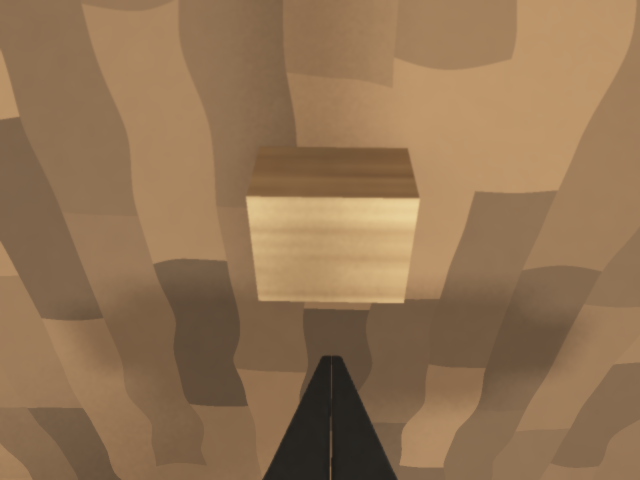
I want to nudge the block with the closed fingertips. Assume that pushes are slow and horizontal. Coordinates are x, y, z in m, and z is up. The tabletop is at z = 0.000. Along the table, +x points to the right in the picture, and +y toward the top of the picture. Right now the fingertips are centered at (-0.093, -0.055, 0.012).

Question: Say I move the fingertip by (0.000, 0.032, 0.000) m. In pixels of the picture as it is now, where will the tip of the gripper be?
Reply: (332, 269)

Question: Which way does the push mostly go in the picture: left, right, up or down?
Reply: up

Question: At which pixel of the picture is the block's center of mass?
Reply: (332, 225)

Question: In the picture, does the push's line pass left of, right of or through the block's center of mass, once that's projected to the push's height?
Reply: Through it

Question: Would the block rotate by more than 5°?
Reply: No.

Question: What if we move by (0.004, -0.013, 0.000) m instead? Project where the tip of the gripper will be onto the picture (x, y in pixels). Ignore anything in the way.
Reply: (347, 394)
